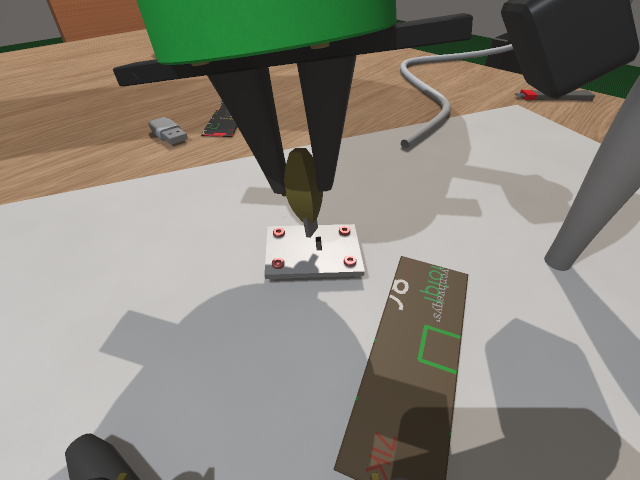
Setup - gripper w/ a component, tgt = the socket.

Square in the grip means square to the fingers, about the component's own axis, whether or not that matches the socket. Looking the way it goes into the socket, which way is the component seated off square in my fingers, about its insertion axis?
Clockwise
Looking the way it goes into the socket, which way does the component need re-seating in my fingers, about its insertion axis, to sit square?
Counterclockwise
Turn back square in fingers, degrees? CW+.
-13°
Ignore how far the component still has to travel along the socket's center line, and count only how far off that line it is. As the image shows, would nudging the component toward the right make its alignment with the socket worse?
No
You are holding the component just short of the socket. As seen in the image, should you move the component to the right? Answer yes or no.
Yes
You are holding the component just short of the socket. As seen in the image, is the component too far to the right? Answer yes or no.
No
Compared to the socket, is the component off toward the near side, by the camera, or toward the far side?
Toward the near side, 4 mm.
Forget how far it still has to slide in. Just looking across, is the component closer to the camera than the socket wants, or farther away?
closer
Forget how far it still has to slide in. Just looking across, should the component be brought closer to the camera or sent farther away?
farther away
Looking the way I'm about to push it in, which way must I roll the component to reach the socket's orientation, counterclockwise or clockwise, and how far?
Counterclockwise, 27°.
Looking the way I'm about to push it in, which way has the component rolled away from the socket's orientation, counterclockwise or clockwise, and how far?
Clockwise, 27°.
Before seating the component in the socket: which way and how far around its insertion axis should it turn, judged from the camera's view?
counterclockwise 27°
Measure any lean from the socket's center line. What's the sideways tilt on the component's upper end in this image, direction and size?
Left, 9°
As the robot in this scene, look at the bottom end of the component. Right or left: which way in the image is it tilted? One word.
right
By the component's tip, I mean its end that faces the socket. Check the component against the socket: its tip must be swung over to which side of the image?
Left
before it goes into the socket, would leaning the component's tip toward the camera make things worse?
yes
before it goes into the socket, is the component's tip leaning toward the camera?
yes
